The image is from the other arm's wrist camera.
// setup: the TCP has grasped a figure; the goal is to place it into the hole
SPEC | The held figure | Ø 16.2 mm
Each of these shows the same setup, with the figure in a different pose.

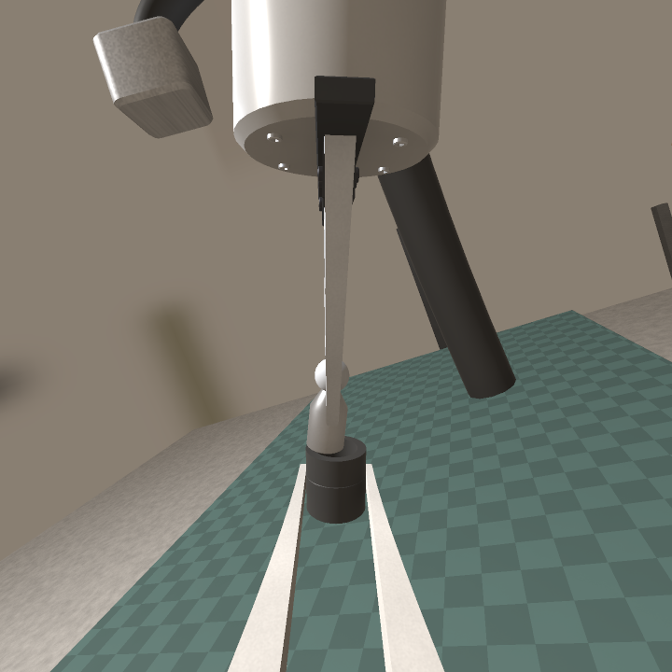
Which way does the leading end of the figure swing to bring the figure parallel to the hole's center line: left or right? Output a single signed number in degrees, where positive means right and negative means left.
6
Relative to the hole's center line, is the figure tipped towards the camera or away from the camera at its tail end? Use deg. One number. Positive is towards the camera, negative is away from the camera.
4
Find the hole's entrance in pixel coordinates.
(335, 447)
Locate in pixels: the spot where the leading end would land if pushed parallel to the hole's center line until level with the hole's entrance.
(325, 447)

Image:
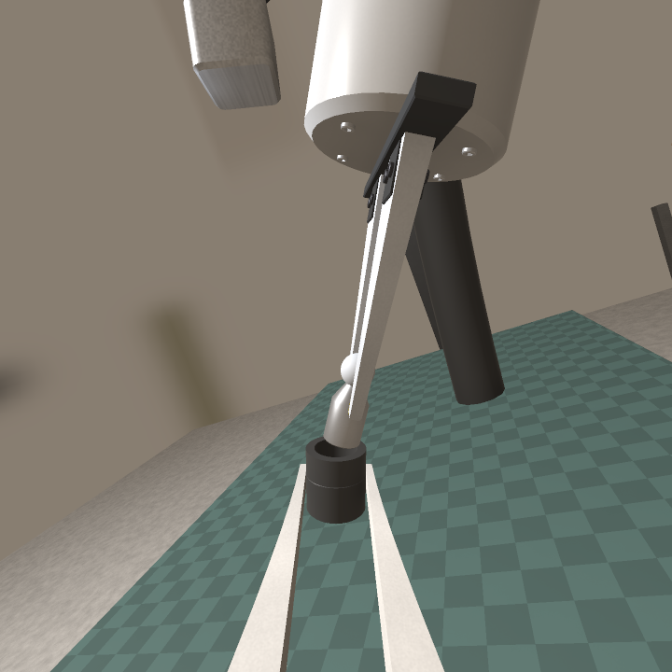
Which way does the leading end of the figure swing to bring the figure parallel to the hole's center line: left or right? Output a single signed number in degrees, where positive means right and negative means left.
12
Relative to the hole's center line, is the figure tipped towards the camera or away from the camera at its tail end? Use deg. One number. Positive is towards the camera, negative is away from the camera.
1
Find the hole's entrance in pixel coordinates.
(335, 447)
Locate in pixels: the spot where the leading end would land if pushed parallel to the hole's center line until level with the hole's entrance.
(341, 447)

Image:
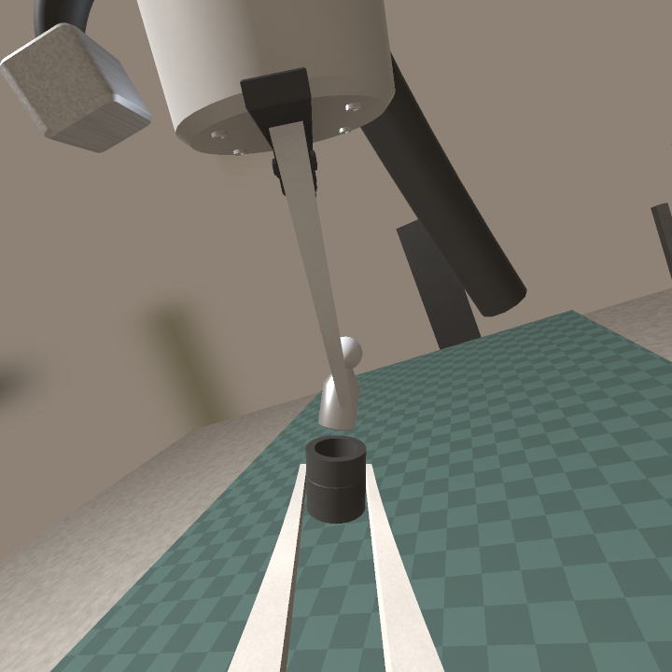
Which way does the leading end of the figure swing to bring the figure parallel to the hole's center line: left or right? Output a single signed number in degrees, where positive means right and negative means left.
7
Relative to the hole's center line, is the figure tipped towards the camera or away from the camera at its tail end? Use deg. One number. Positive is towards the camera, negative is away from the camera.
-8
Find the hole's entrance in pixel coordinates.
(335, 447)
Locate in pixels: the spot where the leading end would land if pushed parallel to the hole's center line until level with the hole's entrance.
(336, 445)

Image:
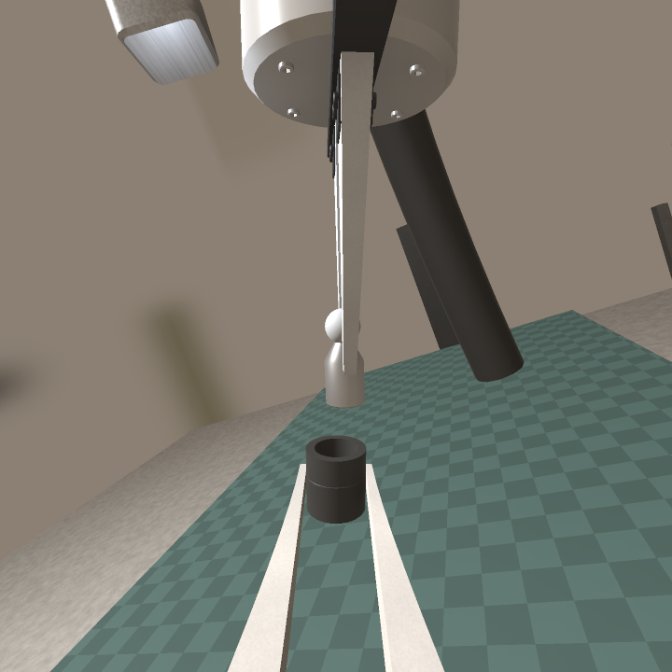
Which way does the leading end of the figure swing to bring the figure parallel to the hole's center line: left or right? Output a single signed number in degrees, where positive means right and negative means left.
-2
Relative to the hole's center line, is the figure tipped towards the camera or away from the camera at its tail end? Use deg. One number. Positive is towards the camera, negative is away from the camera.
-1
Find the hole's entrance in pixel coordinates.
(335, 447)
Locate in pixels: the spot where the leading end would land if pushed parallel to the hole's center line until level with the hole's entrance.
(345, 451)
